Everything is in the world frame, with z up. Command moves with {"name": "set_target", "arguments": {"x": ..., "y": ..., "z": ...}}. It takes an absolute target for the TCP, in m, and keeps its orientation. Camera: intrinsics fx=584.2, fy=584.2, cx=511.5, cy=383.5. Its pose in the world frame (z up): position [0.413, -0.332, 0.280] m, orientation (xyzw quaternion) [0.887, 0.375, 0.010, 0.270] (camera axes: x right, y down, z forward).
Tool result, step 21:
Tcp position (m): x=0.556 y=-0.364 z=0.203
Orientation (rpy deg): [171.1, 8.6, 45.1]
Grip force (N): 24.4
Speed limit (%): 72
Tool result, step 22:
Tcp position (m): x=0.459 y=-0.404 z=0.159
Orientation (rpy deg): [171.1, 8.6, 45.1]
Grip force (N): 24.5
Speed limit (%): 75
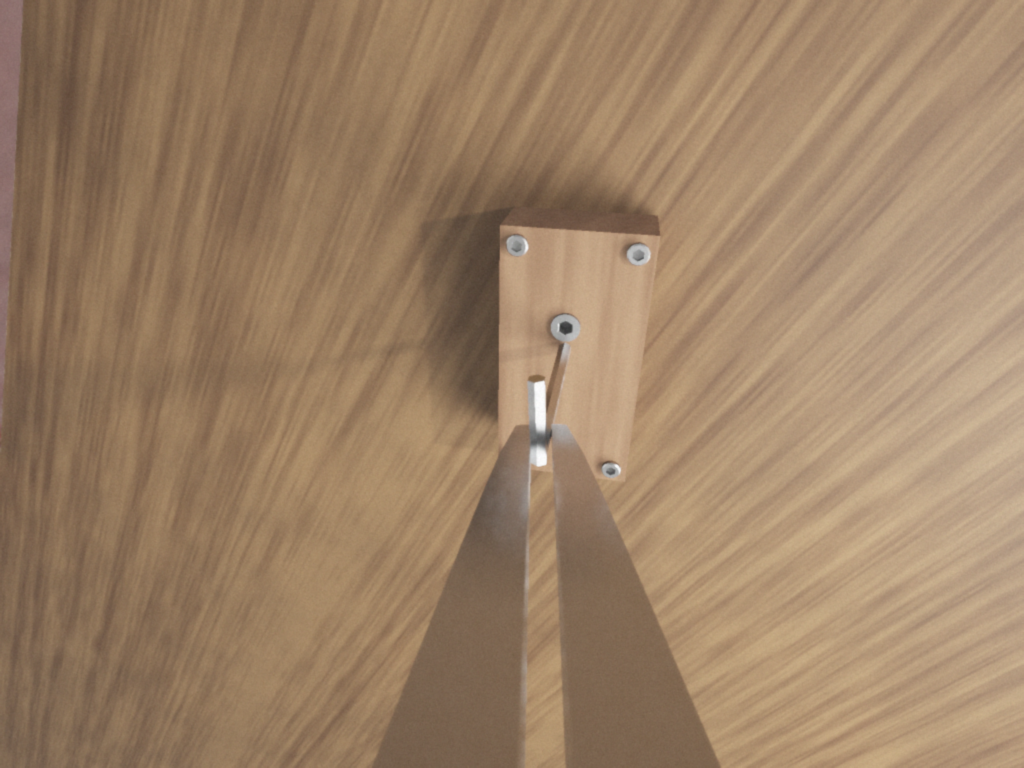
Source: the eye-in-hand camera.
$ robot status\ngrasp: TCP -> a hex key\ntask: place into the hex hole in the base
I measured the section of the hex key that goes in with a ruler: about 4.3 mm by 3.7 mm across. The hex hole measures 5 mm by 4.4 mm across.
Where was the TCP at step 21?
x=0.556 y=-0.364 z=0.203
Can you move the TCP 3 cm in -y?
{"name": "set_target", "arguments": {"x": 0.459, "y": -0.434, "z": 0.159}}
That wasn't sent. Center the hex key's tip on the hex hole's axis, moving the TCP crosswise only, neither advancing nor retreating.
{"name": "set_target", "arguments": {"x": 0.454, "y": -0.399, "z": 0.159}}
